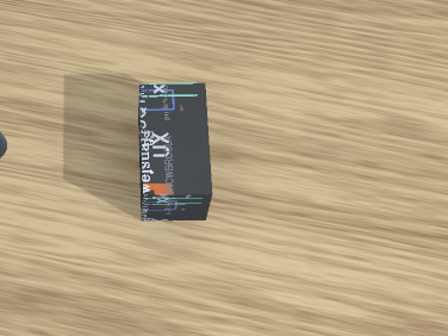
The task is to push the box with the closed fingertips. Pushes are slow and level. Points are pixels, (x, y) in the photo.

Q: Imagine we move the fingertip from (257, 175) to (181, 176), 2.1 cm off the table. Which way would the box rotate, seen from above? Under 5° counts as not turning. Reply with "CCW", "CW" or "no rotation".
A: CW
